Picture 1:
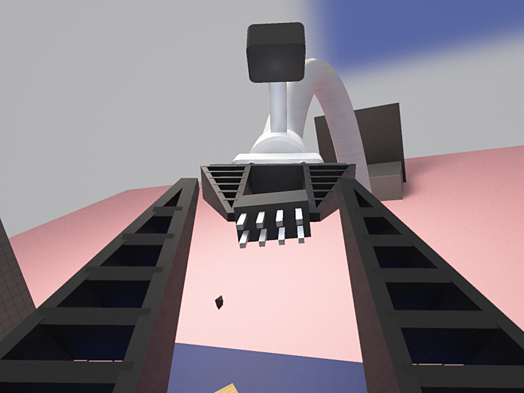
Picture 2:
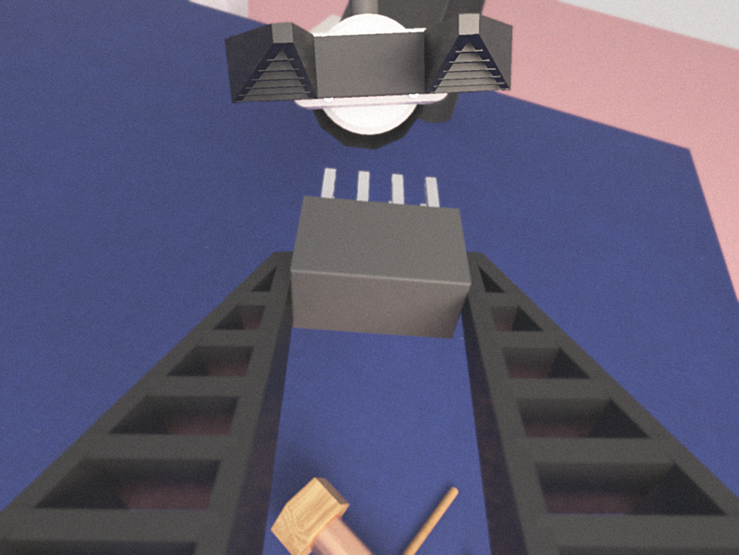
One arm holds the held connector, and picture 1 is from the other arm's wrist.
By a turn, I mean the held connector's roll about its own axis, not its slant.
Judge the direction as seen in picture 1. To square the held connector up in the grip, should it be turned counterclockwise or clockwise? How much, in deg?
6 deg clockwise
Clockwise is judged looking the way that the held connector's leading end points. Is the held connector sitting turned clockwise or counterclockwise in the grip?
Clockwise
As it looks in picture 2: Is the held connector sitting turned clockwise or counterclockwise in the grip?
Clockwise
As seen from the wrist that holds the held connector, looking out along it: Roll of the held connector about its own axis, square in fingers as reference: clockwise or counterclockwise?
Clockwise
